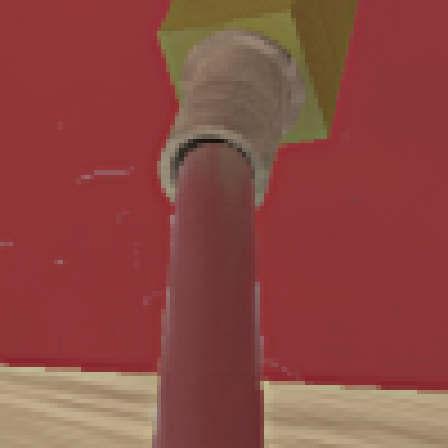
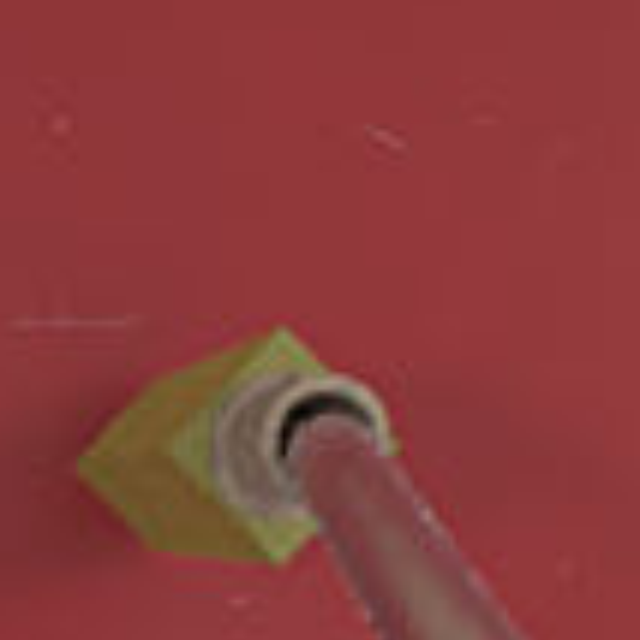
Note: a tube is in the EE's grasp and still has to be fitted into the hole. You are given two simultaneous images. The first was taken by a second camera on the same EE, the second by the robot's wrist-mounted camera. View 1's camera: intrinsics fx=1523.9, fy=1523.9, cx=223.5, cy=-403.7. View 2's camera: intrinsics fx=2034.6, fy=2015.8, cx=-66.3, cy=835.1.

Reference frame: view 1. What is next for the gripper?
Swing the tube's rear end 6° left and 16° to the far side, pivoting on its tip. Move the tube 0.7 mm left and 2.1 mm to the far side. Then guide it straight in.
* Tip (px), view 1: (215, 181)
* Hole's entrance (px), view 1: (212, 175)
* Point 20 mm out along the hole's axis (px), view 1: (183, 262)
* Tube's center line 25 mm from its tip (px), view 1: (213, 254)
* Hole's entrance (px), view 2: (325, 441)
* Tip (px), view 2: (331, 457)
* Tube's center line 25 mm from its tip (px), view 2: (370, 519)
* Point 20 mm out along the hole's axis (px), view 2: (366, 434)
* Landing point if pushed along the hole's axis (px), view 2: (323, 458)
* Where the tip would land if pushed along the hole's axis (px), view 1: (220, 165)
